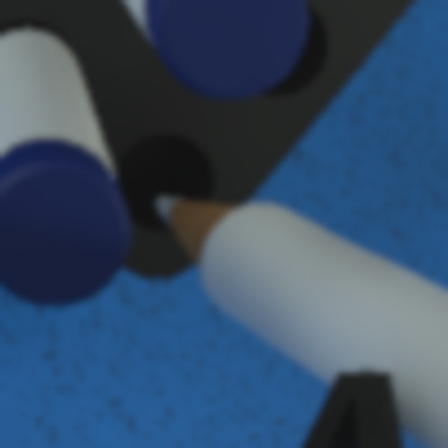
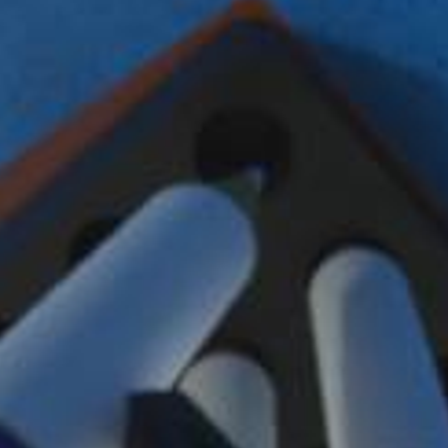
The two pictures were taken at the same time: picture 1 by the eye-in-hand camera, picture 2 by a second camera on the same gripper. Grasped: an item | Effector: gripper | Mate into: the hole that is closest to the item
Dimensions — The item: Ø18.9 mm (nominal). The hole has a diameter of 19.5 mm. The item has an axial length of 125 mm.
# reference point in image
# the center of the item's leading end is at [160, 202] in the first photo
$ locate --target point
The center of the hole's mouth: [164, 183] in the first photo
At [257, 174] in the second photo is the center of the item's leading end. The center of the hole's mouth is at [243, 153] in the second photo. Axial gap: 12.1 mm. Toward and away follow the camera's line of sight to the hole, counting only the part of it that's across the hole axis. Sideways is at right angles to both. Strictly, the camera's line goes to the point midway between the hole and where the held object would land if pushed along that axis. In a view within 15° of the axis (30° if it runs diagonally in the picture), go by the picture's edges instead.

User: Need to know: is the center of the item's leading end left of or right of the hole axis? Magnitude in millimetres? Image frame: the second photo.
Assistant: right, 2.2 mm

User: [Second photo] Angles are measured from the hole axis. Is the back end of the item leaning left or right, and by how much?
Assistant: Left, 16°

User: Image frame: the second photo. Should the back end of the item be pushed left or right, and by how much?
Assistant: Right, 16°
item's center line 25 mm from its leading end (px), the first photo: [219, 239]
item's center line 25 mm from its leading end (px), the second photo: [219, 217]
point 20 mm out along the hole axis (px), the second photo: [245, 186]
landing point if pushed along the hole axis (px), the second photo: [255, 155]
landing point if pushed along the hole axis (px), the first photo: [152, 183]
